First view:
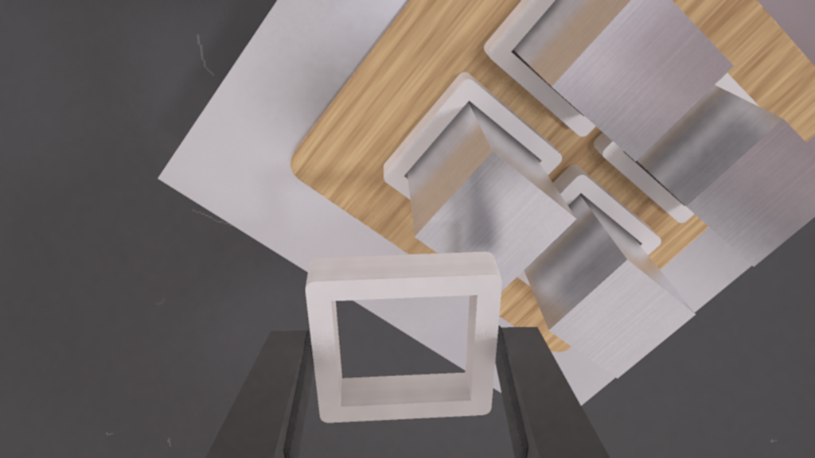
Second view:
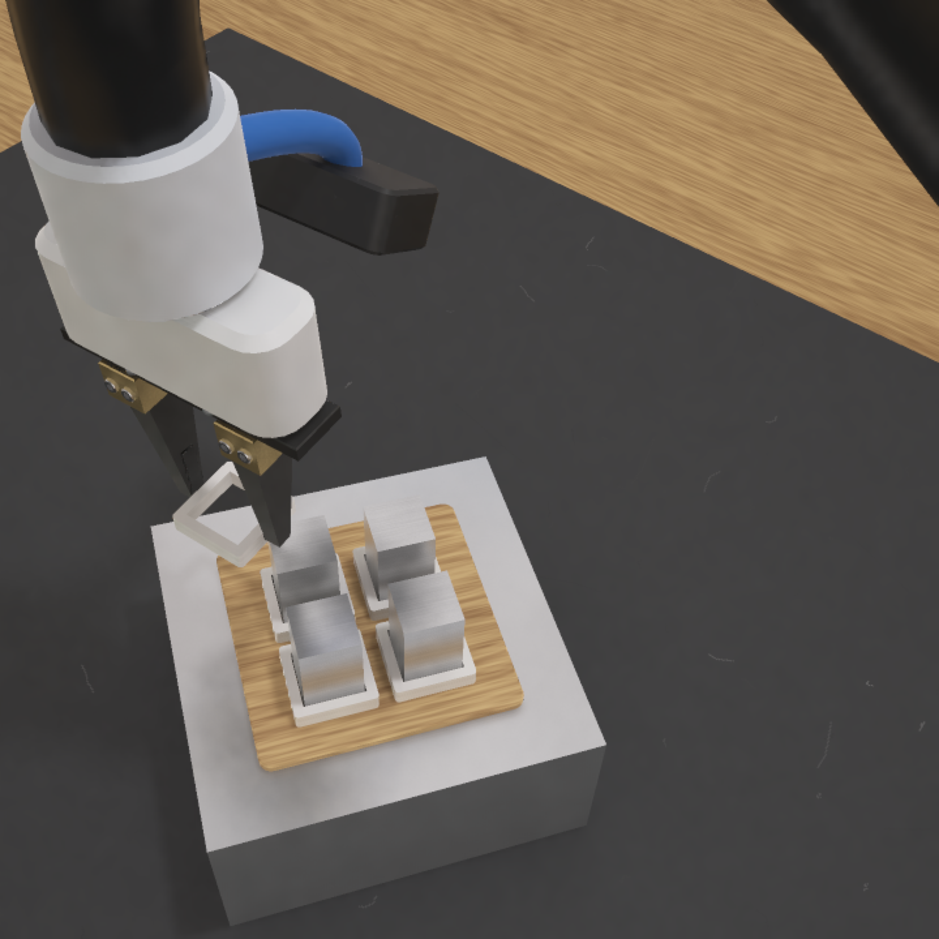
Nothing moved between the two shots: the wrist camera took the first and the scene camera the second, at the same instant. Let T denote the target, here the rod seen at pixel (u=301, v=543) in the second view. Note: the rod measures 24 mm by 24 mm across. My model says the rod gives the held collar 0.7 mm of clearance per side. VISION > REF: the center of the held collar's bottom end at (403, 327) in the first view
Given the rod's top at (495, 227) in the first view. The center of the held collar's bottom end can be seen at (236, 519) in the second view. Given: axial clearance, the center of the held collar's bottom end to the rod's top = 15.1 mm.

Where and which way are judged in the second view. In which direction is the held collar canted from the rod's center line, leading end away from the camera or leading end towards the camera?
away
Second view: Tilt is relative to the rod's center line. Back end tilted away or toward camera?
toward
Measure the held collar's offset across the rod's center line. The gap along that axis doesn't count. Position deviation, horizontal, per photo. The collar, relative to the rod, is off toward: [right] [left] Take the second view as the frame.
Left
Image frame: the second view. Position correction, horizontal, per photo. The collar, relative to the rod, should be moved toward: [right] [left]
Right
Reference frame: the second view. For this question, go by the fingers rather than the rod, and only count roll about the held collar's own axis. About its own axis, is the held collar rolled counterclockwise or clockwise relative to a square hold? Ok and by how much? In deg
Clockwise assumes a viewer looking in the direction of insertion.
0.0°
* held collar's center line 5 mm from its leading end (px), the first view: (404, 344)
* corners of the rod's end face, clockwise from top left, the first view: (492, 151), (576, 218), (498, 295), (414, 236)
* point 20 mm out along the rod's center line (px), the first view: (515, 279)
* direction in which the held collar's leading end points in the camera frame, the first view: [-0.06, -0.49, 0.87]
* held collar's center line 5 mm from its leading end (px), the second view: (234, 511)
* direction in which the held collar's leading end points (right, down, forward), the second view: [-0.03, 0.63, 0.78]
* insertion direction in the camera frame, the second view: [-0.03, 0.65, 0.76]
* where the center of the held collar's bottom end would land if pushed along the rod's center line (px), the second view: (240, 543)
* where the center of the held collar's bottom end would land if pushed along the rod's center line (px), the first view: (400, 284)
